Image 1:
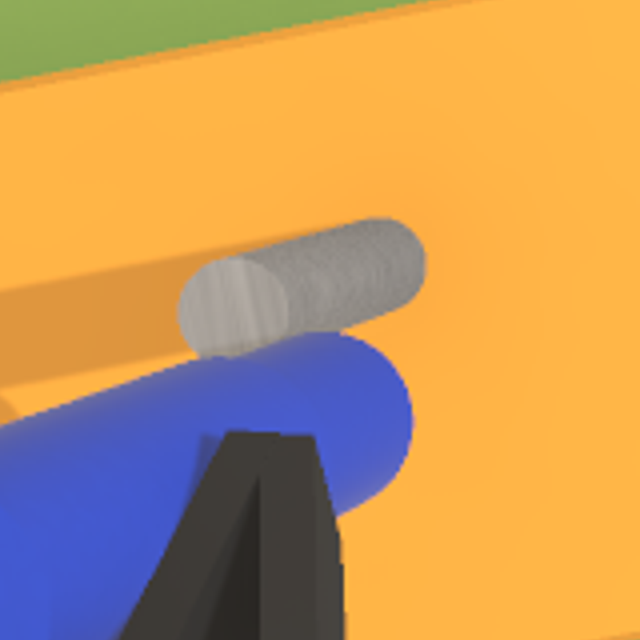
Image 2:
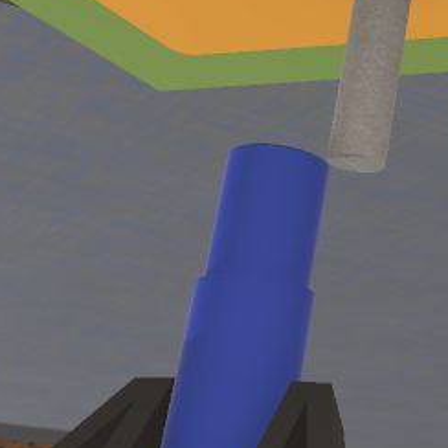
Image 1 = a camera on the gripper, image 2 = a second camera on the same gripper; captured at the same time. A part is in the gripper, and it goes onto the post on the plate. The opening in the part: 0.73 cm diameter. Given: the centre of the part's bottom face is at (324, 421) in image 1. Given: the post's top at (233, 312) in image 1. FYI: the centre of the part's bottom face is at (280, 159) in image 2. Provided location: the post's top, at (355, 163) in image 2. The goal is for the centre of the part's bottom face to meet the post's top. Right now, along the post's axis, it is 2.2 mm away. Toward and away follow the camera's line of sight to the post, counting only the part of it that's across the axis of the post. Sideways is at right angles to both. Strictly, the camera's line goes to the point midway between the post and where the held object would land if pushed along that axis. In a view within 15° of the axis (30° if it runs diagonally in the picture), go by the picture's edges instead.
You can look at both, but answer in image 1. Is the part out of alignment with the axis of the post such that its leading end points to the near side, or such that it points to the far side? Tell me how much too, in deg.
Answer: 0°

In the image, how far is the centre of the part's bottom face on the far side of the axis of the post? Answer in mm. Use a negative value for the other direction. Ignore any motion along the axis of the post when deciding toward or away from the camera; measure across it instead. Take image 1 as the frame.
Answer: -3.6

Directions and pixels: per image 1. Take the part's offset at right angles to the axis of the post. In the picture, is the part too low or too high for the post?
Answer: It's too low in the picture.
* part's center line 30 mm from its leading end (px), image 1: (105, 521)
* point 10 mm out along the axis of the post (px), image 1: (165, 335)
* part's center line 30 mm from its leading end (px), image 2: (232, 414)
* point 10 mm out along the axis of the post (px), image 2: (343, 240)
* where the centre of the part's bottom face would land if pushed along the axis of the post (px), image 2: (283, 142)
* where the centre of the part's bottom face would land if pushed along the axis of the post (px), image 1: (336, 415)
